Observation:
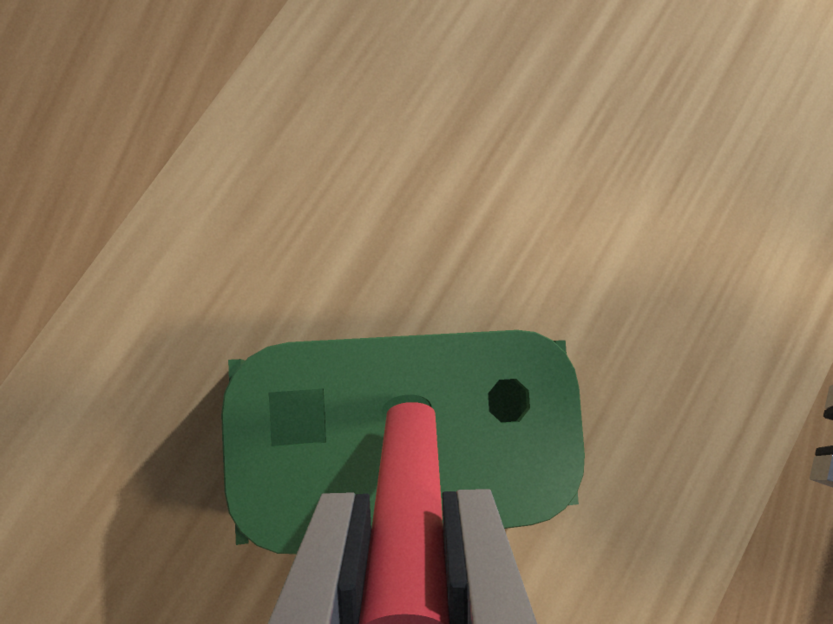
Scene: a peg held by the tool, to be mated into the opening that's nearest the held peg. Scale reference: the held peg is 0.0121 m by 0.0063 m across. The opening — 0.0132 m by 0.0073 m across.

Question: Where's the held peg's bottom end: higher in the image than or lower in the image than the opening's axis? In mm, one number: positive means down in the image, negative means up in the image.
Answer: 1
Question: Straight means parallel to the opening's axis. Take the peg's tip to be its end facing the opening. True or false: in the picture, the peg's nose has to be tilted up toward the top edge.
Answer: False
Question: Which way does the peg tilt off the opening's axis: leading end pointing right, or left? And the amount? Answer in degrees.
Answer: 12 deg right
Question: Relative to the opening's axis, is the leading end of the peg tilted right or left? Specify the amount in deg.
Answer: 12 deg right
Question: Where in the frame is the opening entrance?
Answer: (407, 409)
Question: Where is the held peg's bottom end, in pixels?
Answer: (410, 414)
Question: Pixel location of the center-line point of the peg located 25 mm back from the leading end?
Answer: (409, 458)
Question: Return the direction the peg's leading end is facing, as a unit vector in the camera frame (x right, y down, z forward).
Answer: [0.01, -0.22, 0.98]
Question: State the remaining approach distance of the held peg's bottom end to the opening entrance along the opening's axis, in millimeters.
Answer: Hard to tell from nearly end-on: roughly 0 to 13 mm. A side view would help.
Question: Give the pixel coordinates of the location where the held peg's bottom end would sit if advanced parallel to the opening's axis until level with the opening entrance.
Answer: (405, 412)
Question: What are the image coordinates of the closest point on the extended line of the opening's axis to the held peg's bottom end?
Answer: (412, 410)
